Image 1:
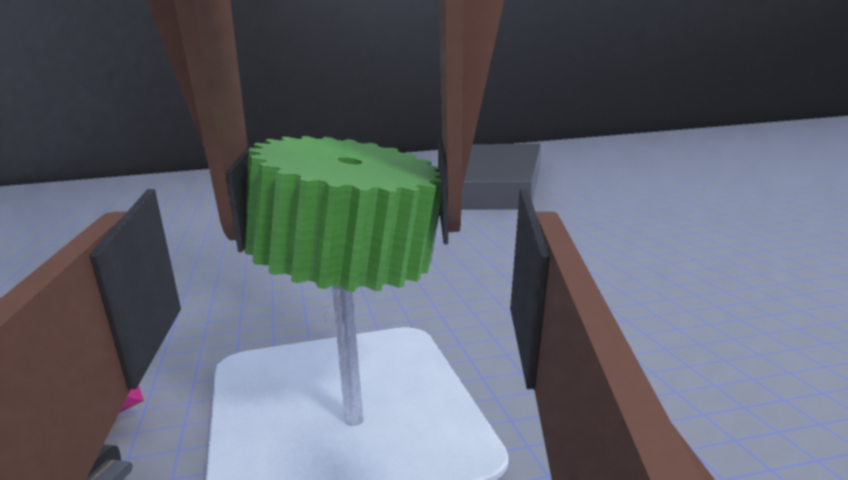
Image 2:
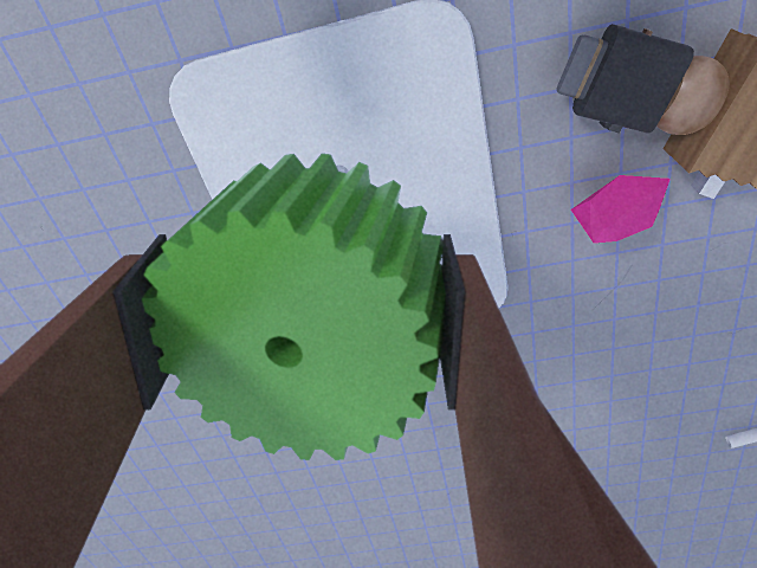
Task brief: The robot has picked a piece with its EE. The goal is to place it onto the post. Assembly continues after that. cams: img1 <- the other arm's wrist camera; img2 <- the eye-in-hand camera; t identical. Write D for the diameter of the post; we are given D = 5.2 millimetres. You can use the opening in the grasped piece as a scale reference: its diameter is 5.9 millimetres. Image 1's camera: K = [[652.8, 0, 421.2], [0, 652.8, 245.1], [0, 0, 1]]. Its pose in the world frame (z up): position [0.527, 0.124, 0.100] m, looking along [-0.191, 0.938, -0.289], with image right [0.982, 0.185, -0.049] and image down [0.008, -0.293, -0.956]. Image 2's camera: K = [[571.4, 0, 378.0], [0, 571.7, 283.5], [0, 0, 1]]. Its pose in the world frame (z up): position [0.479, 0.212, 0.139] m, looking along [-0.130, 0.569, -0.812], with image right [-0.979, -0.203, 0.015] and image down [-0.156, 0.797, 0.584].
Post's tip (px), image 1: [342, 285]
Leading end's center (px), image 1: [339, 250]
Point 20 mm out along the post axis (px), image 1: [335, 210]
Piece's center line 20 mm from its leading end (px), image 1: [348, 173]
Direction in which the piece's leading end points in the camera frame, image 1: [-0.16, 0.92, 0.35]
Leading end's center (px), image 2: [324, 275]
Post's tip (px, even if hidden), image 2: [331, 258]
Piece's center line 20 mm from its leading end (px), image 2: [290, 340]
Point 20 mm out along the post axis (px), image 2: [325, 322]
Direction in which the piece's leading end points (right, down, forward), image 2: [0.19, -0.51, 0.84]
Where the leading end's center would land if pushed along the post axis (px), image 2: [327, 244]
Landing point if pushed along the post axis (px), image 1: [342, 290]
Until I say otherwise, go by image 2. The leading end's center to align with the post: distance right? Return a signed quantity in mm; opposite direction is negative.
1
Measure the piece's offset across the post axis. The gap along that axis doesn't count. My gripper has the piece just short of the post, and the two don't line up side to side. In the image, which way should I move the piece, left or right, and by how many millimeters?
Right, 1 mm
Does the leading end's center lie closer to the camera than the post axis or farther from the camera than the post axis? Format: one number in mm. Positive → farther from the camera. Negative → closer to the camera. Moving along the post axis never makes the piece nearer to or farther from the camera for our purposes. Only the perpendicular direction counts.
-3
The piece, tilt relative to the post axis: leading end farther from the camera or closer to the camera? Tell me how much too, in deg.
Farther, 3 degrees
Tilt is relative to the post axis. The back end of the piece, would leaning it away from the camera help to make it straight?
Yes
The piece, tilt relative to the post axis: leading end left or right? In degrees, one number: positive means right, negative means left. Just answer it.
12
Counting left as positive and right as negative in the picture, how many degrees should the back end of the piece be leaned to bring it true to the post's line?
-12°
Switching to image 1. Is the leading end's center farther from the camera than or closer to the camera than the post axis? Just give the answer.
Closer
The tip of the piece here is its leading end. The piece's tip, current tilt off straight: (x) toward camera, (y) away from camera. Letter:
y
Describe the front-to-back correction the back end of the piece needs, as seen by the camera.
Leaning away from the camera
